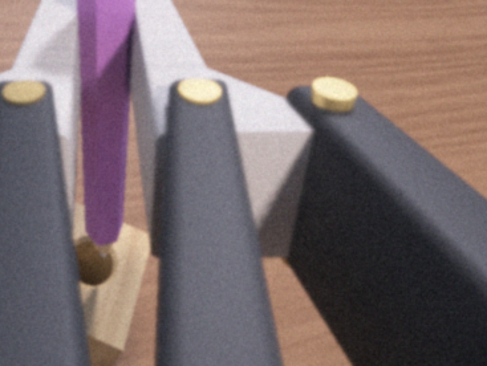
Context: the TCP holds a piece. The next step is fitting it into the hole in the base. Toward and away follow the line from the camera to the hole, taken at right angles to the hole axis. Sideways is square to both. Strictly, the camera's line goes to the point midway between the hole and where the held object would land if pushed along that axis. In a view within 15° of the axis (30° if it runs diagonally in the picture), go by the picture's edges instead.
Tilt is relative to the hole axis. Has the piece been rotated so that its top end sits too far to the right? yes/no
no
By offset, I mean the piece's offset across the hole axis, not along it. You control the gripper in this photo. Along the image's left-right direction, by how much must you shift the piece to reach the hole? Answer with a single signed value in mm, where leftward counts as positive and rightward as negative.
+2.2 mm
